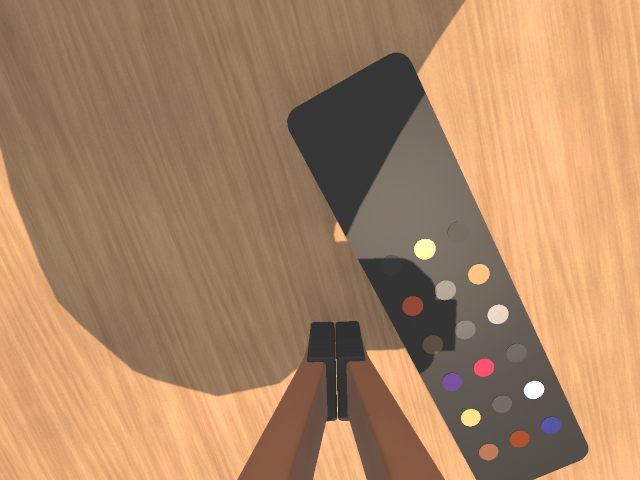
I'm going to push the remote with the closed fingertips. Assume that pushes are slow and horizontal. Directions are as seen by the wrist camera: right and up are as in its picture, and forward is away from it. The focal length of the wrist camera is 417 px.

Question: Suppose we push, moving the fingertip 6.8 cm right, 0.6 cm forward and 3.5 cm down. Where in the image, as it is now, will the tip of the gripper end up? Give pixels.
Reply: (515, 437)

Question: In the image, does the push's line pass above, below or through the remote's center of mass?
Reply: Below it

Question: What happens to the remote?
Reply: It slides, and turns counterclockwise by about 15° (seen from above).

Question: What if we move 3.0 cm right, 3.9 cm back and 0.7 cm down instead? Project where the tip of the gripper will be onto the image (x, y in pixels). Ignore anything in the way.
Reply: (451, 415)
